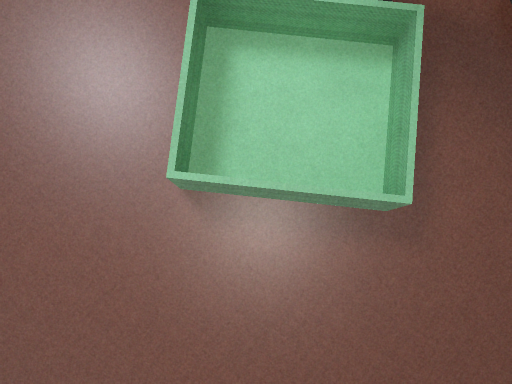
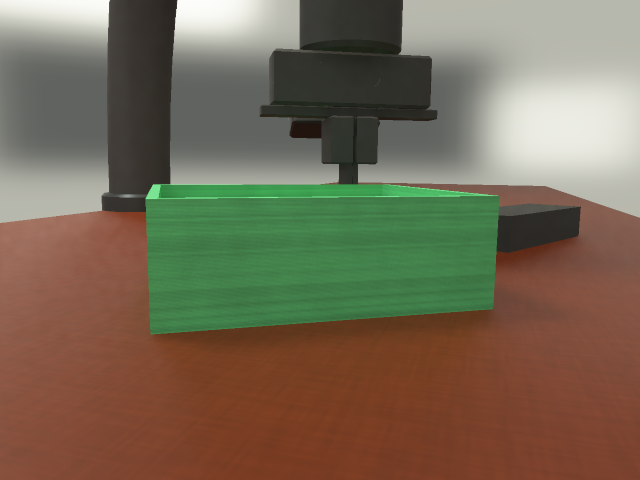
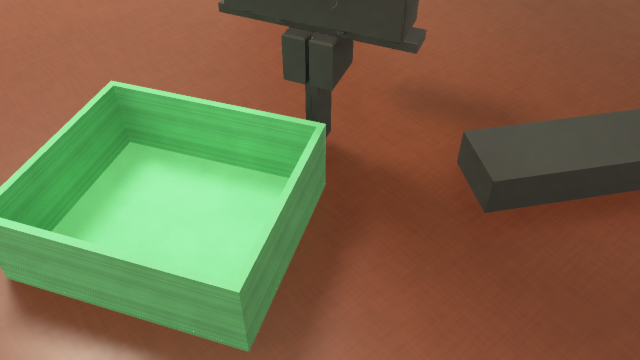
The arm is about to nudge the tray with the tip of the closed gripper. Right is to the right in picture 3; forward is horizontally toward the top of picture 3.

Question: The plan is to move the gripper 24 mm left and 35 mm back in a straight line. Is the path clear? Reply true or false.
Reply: false
